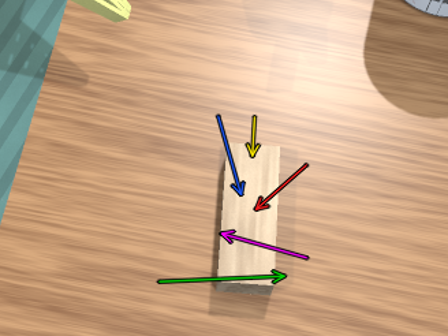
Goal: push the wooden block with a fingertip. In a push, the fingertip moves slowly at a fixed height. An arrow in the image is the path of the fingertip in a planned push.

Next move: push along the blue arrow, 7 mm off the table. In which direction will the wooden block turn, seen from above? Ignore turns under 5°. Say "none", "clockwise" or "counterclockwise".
none
